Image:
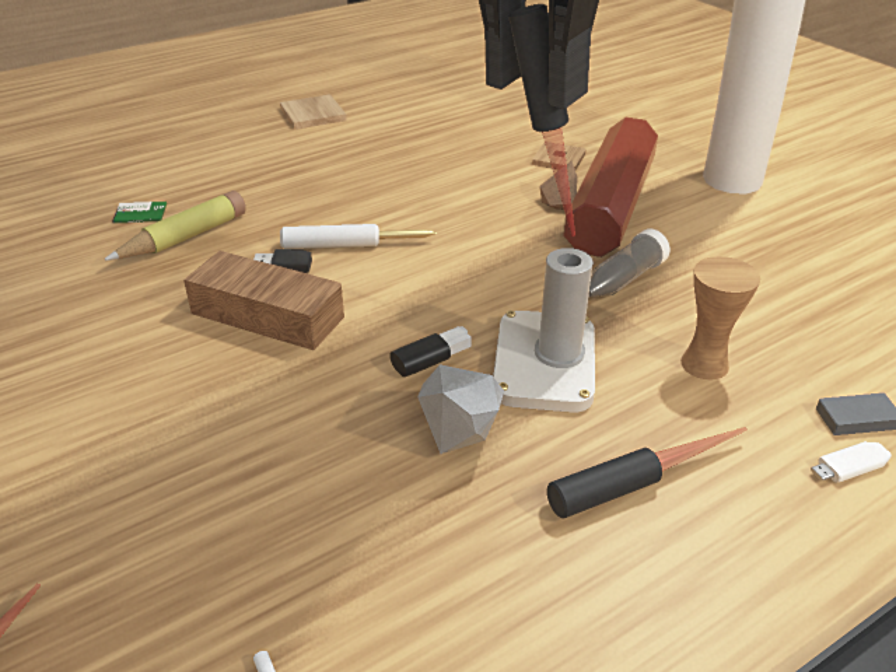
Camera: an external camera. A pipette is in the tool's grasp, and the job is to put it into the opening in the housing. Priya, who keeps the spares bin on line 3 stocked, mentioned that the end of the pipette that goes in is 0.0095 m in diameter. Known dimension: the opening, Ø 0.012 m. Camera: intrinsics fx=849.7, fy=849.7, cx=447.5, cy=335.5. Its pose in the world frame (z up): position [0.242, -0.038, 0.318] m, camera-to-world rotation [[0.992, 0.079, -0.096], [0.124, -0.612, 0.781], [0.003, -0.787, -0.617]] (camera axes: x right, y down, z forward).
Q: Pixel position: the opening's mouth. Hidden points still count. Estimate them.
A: (569, 260)

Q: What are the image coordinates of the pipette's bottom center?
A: (573, 235)

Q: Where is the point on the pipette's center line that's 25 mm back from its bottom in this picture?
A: (563, 187)

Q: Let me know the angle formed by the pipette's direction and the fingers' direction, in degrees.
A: 18

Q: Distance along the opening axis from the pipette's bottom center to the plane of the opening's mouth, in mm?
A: 14.1 mm

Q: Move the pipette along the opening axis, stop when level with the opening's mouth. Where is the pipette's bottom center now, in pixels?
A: (570, 260)

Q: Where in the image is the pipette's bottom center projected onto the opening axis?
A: (572, 235)

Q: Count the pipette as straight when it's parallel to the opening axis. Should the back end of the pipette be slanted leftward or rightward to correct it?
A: It should be slanted rightward.

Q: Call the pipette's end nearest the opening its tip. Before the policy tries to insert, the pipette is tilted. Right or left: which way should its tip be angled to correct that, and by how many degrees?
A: Left, 16 degrees

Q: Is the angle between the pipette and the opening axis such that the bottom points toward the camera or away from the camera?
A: Toward

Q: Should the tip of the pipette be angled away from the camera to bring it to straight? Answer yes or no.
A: yes

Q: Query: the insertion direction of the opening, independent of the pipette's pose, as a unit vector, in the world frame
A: [0.00, 0.00, -1.00]

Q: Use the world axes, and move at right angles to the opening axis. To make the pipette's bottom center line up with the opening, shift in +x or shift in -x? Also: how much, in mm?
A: 0.7 mm -x

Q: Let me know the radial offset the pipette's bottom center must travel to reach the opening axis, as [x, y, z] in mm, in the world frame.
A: [-0.7, 0.3, 0.0]

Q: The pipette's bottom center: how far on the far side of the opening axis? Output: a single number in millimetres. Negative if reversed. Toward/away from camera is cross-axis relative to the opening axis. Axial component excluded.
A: -0.3
